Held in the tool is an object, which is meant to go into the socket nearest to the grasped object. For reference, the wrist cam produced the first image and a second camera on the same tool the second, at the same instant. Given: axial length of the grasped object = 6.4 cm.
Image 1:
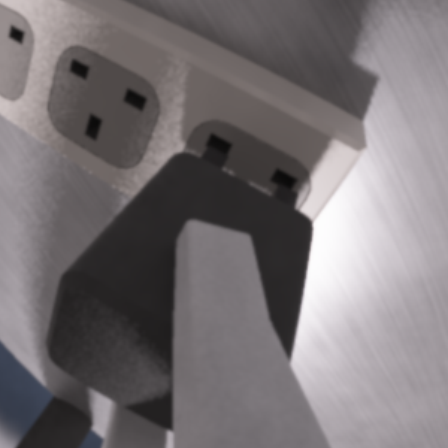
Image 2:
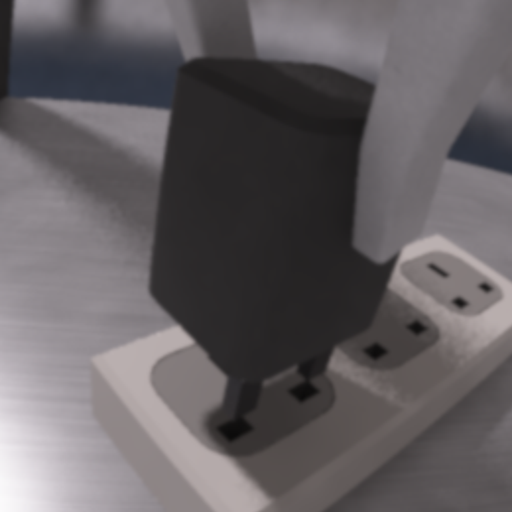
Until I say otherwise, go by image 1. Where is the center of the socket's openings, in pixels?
[238, 186]

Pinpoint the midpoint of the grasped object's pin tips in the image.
[237, 199]

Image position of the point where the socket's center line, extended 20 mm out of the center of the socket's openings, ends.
[219, 222]

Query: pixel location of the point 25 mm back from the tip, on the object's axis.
[211, 251]

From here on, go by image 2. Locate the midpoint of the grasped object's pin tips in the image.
[248, 364]

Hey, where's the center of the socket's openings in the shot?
[245, 383]

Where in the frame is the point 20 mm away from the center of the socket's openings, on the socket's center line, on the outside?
[261, 318]

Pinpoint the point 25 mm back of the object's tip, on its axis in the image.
[271, 273]

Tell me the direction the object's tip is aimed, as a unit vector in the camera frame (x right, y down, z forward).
[-0.26, 0.78, 0.57]

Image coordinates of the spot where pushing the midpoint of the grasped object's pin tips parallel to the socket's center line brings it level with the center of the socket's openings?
[242, 387]

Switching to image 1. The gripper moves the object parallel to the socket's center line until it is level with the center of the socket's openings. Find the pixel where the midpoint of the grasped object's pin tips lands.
[243, 186]

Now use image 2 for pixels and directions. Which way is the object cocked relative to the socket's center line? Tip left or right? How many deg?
0°

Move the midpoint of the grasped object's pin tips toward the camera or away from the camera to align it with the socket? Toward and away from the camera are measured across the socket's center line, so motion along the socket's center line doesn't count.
away

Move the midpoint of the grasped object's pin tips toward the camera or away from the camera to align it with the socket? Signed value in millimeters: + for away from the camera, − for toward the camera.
1.6

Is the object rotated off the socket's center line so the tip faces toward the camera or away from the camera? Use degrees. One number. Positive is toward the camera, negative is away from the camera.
0
